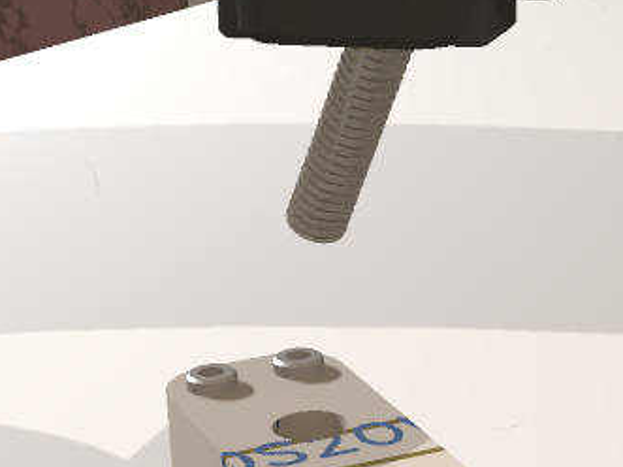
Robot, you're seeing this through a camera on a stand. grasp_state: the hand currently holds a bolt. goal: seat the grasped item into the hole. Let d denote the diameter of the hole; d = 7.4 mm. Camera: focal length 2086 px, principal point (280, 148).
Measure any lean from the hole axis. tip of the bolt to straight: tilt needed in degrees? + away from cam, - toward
-21°

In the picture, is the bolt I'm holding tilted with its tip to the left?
Yes

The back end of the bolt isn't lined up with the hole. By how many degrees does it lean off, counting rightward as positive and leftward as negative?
+18°

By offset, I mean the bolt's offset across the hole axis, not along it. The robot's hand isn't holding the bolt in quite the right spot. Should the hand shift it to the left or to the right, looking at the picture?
It should shift it to the left.

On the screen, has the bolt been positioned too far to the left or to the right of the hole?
It has been positioned too far to the right.

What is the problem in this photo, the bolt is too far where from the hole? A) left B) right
B
